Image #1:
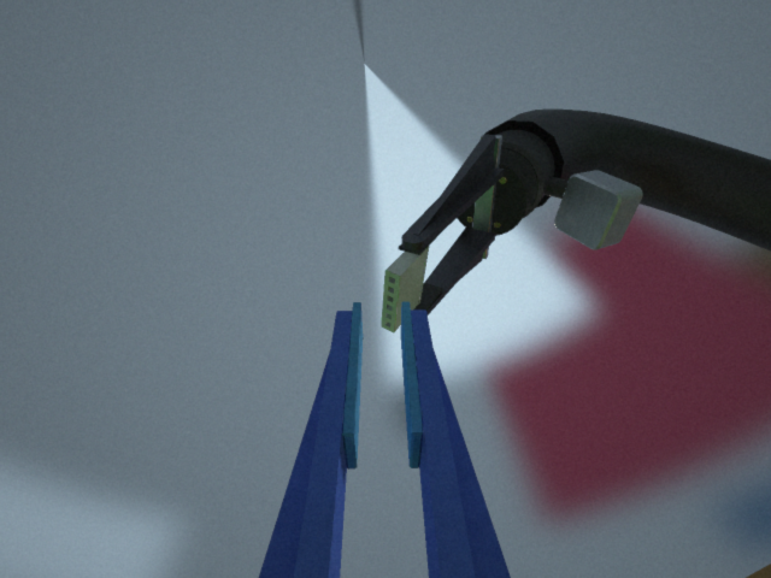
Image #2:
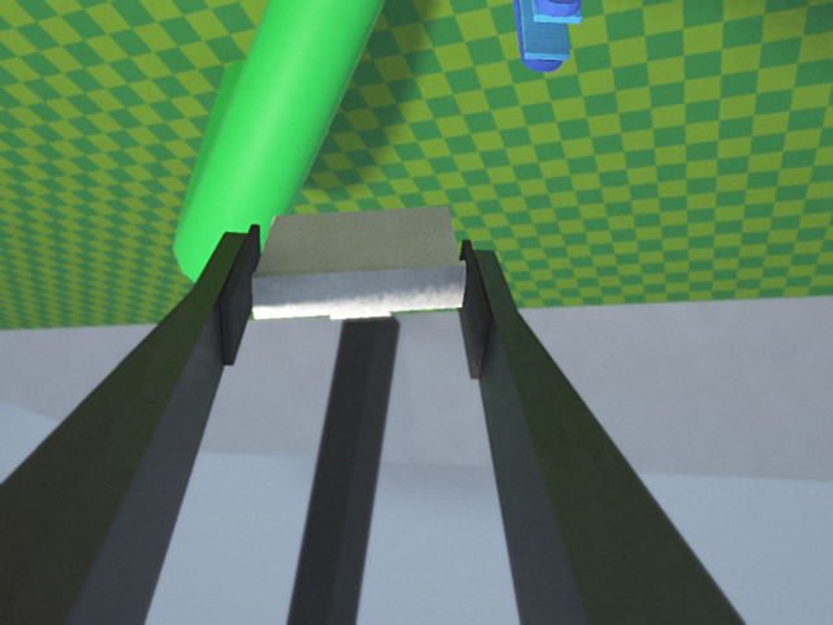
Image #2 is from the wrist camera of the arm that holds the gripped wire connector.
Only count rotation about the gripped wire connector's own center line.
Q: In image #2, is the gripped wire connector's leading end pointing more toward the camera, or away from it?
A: Away
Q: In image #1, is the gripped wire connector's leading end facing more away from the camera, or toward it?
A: Toward
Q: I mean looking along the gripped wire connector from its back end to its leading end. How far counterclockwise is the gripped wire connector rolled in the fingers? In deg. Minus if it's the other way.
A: 8.0
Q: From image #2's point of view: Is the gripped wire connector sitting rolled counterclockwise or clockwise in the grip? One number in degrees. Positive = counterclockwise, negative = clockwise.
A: 8.0
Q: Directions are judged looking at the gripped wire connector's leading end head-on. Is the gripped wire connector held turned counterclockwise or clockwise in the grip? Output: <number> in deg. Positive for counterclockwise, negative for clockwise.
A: -8.0
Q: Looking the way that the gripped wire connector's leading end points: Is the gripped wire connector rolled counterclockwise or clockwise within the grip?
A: Counterclockwise
